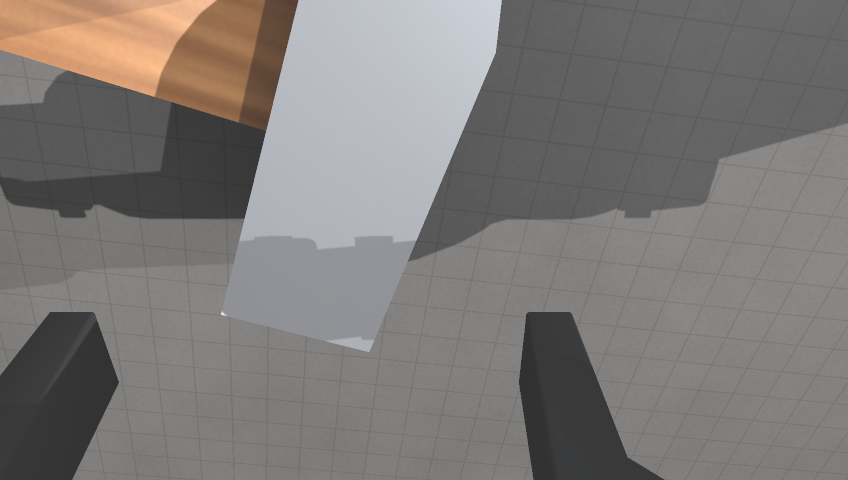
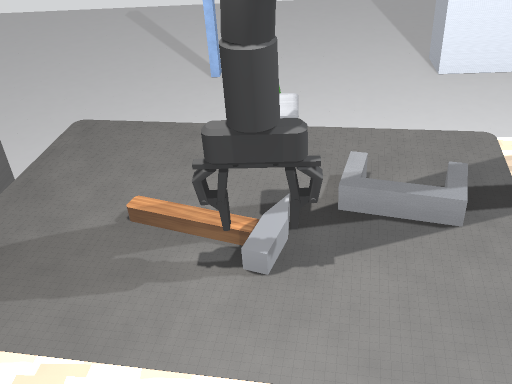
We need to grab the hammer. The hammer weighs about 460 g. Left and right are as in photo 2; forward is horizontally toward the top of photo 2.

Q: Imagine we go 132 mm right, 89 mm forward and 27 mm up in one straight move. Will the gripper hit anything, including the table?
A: No
